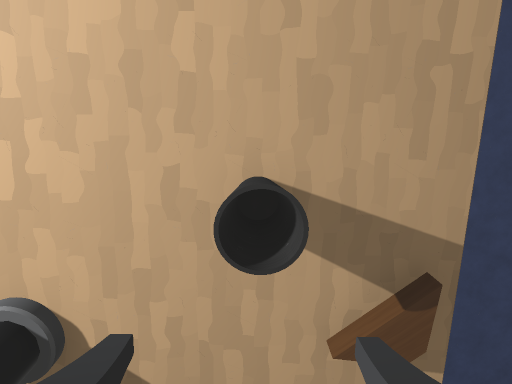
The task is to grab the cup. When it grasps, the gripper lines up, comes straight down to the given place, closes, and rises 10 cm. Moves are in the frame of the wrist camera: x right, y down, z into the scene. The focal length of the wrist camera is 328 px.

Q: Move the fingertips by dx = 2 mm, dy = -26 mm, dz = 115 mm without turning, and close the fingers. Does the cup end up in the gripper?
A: No.

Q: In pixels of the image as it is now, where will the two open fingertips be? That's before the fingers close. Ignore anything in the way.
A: (199, 227) and (308, 229)

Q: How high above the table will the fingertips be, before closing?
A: 101 mm

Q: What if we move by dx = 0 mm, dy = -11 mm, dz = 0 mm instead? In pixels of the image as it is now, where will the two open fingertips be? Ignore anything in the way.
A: (133, 310) and (355, 313)

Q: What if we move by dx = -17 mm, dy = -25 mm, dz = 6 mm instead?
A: (90, 264) and (301, 267)

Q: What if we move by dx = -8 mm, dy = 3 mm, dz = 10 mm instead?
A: (120, 340) and (325, 342)

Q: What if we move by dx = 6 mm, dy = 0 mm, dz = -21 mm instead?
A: (127, 380) and (402, 382)

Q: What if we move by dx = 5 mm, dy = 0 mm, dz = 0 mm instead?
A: (148, 343) and (370, 345)

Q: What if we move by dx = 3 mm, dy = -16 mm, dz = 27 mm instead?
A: (164, 274) and (342, 276)
